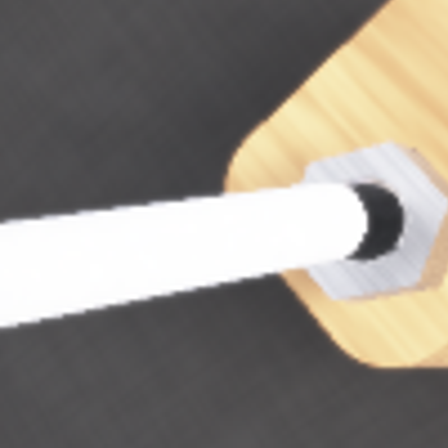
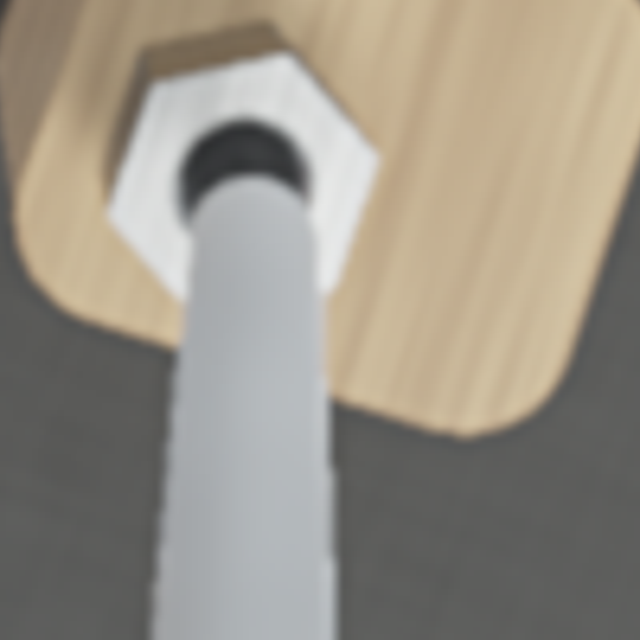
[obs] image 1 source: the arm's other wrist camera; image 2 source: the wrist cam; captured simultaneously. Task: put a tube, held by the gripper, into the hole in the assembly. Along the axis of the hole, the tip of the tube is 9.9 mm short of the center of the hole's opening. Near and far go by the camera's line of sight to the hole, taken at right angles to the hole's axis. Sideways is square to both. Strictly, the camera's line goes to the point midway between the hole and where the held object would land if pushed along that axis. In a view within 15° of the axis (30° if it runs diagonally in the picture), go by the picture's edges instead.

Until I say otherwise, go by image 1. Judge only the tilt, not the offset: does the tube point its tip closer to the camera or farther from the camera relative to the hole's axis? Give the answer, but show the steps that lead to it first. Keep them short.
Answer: Tip at (327, 221)
50 mm back along its center line: (76, 262)
If it were straight, that would be at (116, 182)
The difference has a component of 25.8 px farther from the camera
At about 8.68 px/mm, that's 25.8 / 8.68 = 3.0 mm
Its rear end leans asin(3.0 / 50) = 3° that way, so its tip points closer to the camera
=> closer
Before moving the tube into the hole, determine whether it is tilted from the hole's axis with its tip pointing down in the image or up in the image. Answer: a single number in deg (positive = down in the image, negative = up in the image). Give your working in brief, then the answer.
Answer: Tip at (327, 221)
50 mm back along its center line: (76, 262)
If it were straight, that would be at (116, 182)
The difference has a component of 87.6 px down in the image
At about 10.07 px/mm, that's 87.6 / 10.07 = 8.7 mm
Its rear end leans asin(8.7 / 50) = 10° that way, so its tip points up in the image
=> -10
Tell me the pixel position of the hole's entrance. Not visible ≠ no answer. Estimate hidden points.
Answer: (361, 221)
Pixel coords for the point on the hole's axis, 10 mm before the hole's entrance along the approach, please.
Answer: (330, 215)
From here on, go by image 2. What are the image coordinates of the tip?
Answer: (254, 244)
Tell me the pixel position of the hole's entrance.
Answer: (243, 187)
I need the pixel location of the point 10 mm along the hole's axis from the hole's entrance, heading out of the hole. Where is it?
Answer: (265, 245)
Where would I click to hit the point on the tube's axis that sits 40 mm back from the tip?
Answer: (246, 554)
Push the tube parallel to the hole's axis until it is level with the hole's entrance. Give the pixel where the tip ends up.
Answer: (233, 187)
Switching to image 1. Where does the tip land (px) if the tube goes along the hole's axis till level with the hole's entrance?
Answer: (358, 227)
